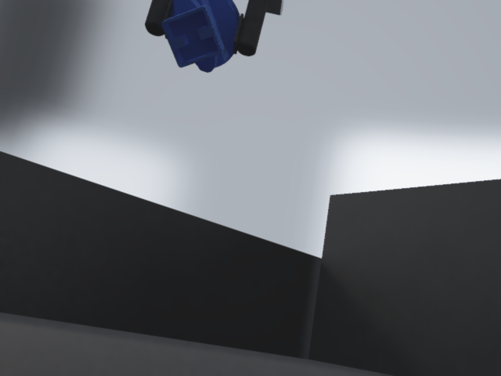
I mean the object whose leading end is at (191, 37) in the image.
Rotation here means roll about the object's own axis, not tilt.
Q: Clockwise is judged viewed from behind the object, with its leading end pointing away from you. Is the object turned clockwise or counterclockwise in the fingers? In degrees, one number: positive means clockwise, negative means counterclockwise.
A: 31
